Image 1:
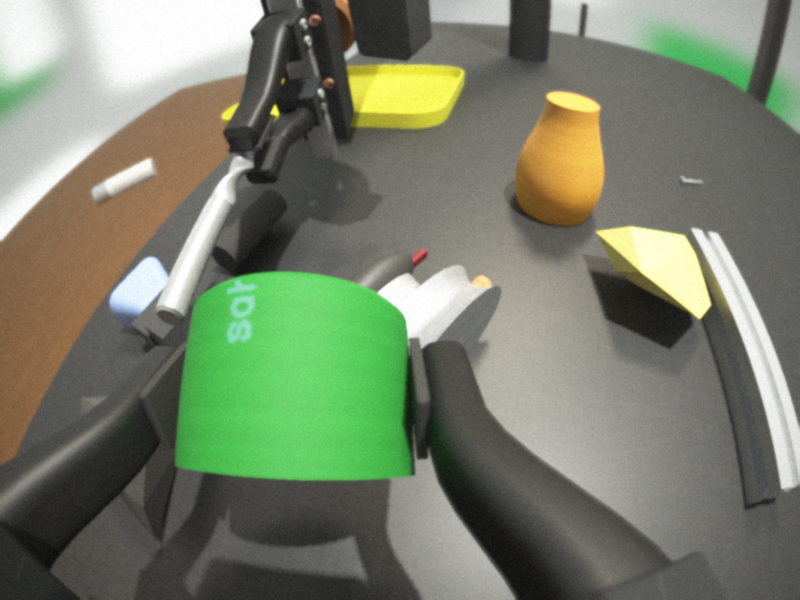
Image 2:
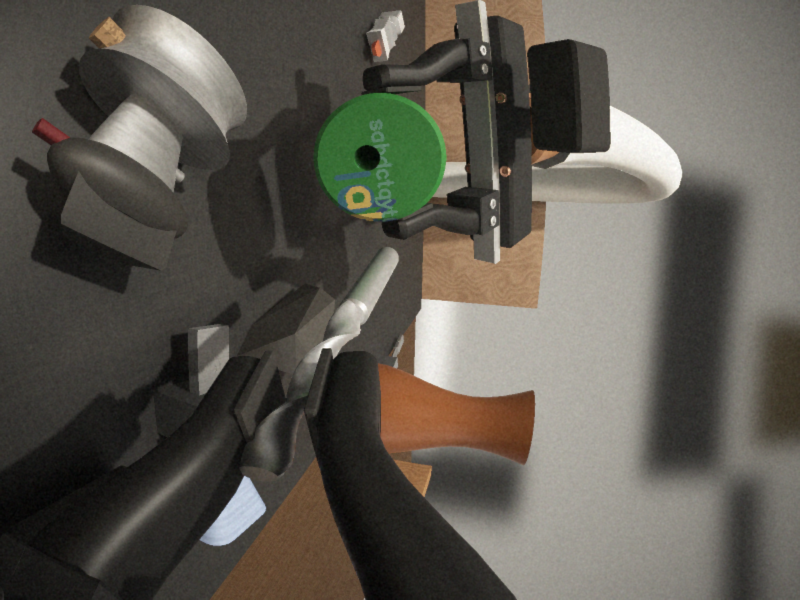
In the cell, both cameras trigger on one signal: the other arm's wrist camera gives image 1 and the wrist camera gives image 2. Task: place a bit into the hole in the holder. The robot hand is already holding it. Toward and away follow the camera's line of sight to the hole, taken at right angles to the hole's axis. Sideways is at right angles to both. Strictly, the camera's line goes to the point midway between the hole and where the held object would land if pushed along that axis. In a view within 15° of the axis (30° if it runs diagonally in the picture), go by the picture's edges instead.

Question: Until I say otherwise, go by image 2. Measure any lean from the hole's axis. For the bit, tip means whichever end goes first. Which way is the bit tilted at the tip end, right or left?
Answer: Right
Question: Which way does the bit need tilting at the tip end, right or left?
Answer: Left
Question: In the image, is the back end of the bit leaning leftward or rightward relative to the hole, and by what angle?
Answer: Leftward, 12°
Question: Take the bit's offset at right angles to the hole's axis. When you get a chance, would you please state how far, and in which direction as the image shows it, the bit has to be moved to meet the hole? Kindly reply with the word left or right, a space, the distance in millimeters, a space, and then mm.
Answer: left 12 mm
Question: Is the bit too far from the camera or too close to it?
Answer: Too far from the camera, by 30 mm.
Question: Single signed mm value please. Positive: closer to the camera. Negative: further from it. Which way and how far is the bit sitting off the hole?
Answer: -30
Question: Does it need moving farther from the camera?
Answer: No.
